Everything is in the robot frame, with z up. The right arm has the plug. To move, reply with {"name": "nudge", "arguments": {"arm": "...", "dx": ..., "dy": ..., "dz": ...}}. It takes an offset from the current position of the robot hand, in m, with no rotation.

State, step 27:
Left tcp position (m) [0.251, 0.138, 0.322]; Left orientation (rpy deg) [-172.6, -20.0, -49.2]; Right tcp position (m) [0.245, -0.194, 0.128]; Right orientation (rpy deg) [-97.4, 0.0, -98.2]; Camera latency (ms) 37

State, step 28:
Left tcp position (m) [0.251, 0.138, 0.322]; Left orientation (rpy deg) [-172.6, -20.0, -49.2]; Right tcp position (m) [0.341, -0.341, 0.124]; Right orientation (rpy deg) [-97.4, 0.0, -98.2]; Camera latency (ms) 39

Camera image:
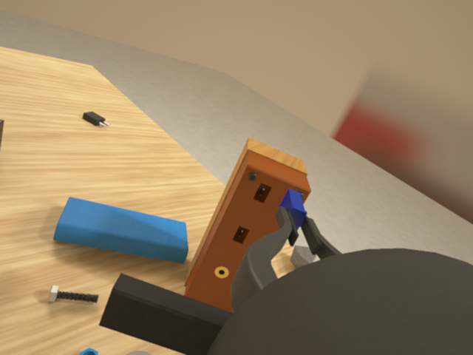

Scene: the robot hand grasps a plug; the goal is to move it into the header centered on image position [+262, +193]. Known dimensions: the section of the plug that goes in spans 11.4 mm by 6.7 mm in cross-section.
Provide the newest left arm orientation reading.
[-172.6, -20.0, -49.2]
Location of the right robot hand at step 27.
[0.245, -0.194, 0.128]
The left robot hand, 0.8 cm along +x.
{"name": "nudge", "arguments": {"arm": "left", "dx": 0.008, "dy": 0.000, "dz": 0.000}}
